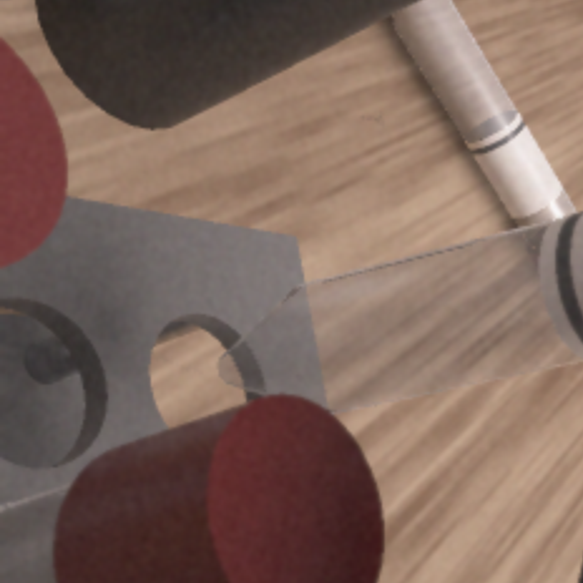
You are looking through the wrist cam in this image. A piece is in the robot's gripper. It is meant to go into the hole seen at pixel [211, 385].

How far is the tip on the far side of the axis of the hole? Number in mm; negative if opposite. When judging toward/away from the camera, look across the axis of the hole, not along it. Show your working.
Tip at [230, 369], hole at [211, 385]
Gap along the axis ≈ 9.4 mm
Pushed straight in, it lands at [148, 397]
Its miss has a component of 63.1 px toward the camera
Scale that way ≈ 8.14 px/mm
Offset = 63.1 / 8.14 = 7.8 mm
=> -7.8

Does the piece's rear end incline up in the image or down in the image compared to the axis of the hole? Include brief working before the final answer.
Tip at [230, 369]
30 mm back along its center line: [521, 301]
If it were straight, that would be at [520, 267]
The difference has a component of 32.7 px down in the image
At about 12.38 px/mm, that's 32.7 / 12.38 = 2.6 mm
Its rear end leans asin(2.6 / 30) = 5° that way, so its tip points up in the image
=> down

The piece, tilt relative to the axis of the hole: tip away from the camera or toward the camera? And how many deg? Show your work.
If it were straight, the piece would be seen about 49° from end-on
It's seen about 47° from end-on
Its rear end leans 49 - 47 = 2° toward the camera, so its tip points away from the camera
=> away, 2°
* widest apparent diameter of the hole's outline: 150 px
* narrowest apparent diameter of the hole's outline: 109 px
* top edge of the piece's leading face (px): [225, 353]
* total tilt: 6°
